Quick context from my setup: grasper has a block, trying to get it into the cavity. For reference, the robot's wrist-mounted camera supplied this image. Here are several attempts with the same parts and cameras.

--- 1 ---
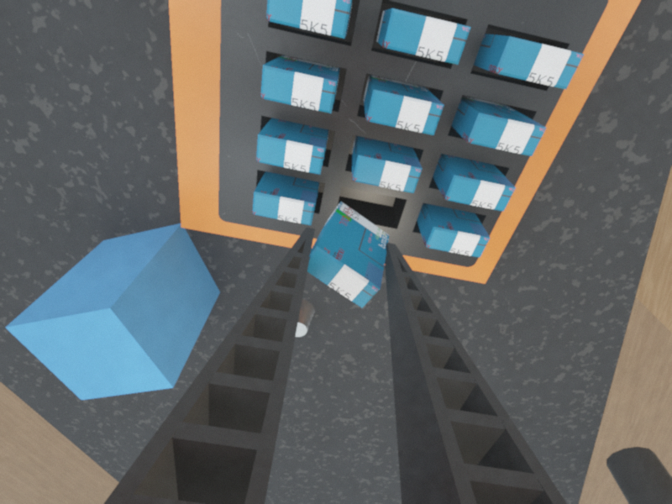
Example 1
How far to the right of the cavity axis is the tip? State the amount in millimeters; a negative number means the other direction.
-5
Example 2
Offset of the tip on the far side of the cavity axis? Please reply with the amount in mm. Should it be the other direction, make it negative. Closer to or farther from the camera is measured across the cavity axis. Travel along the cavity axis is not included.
1
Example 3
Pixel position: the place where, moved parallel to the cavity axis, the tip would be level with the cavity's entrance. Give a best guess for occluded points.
(358,211)
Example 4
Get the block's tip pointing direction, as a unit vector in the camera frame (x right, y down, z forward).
[0.20, -0.47, 0.86]

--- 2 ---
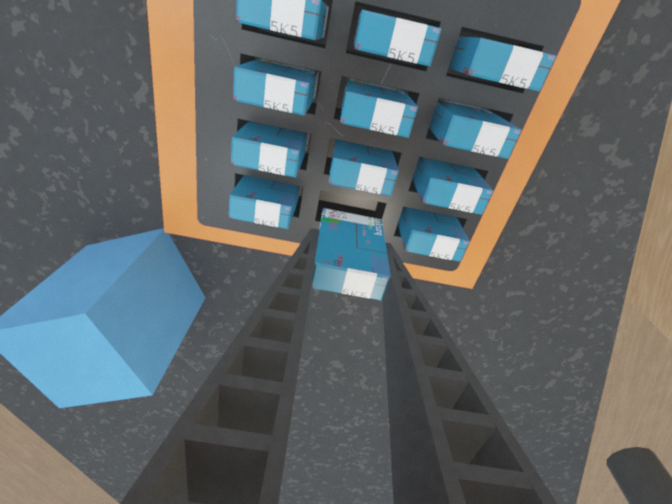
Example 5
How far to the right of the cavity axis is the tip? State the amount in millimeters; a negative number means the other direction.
0
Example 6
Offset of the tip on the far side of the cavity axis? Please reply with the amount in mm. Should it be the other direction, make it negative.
0
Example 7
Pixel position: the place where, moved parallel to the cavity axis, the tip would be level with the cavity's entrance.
(350,212)
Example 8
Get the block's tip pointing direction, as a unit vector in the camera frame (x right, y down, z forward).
[0.04, -0.53, 0.85]

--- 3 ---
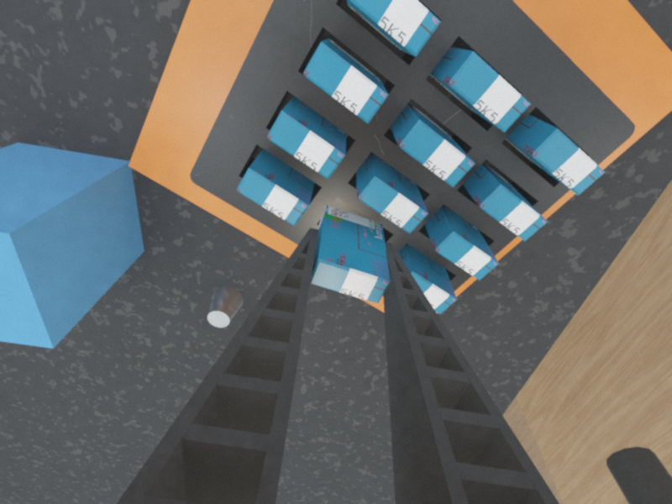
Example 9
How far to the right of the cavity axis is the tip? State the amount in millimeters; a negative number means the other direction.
-2
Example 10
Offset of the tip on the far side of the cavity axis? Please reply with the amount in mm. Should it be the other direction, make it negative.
-3
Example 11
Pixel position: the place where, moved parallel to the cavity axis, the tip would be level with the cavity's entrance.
(349,222)
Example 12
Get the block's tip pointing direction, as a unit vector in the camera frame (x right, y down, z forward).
[0.04, -0.53, 0.85]

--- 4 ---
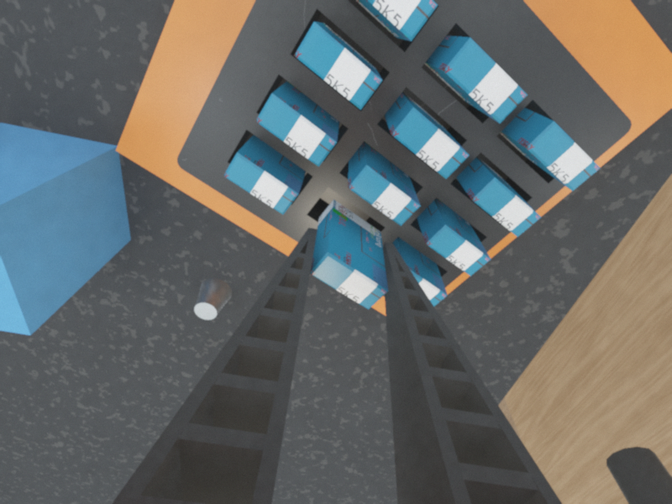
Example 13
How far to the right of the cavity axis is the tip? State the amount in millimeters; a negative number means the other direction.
2
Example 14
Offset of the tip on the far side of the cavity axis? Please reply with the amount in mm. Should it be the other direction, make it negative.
1
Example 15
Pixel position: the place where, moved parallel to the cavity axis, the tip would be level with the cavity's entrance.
(350,223)
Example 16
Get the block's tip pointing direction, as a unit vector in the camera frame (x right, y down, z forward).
[0.04, -0.54, 0.84]

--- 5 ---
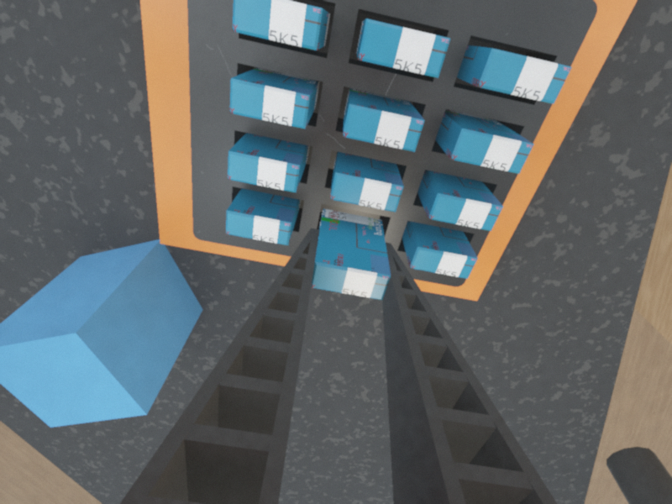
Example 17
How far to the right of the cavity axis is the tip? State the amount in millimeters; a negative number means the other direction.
-1
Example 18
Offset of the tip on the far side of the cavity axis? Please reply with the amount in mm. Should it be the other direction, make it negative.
-2
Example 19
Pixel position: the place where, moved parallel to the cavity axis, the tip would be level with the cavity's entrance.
(350,221)
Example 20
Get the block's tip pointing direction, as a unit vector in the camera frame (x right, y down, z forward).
[0.04, -0.53, 0.85]

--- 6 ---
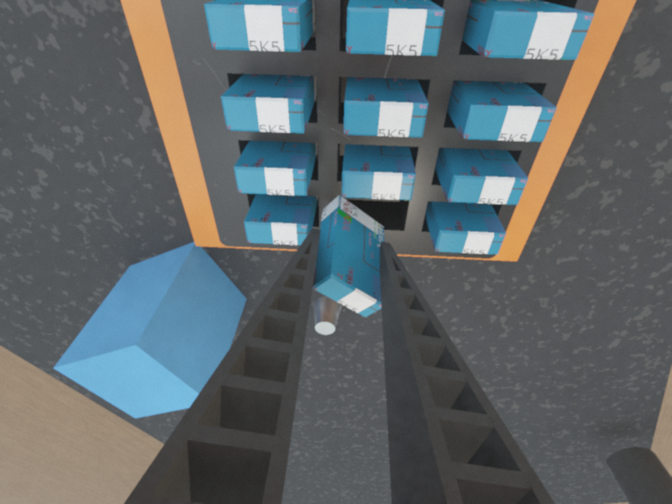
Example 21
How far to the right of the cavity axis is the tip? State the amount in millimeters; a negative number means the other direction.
-7
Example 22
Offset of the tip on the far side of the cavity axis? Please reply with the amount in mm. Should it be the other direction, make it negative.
-1
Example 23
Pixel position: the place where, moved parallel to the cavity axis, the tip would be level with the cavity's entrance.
(354,213)
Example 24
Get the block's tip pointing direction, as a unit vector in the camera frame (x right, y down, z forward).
[0.07, -0.73, 0.67]

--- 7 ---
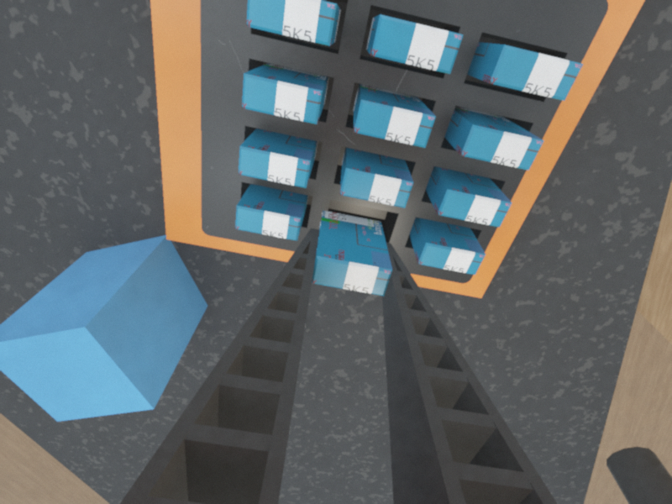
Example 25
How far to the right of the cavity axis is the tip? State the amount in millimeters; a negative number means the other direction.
-5
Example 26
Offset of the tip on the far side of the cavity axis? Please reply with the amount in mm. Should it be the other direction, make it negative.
0
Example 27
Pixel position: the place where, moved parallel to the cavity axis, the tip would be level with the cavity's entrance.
(349,221)
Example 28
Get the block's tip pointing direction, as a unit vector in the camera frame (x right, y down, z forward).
[0.02, -0.46, 0.89]

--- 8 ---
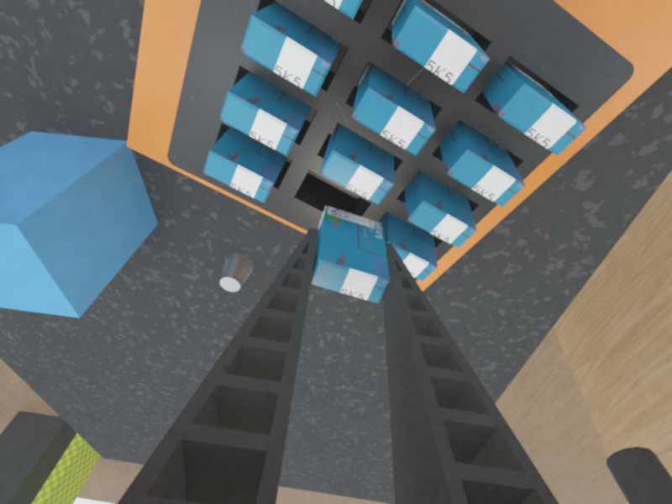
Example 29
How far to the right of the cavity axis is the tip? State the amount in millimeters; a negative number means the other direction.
9
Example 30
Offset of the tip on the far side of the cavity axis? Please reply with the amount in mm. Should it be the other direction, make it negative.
5
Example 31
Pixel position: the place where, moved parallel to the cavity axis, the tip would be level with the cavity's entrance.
(351,214)
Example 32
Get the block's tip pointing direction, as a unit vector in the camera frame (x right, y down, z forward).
[0.04, -0.53, 0.85]
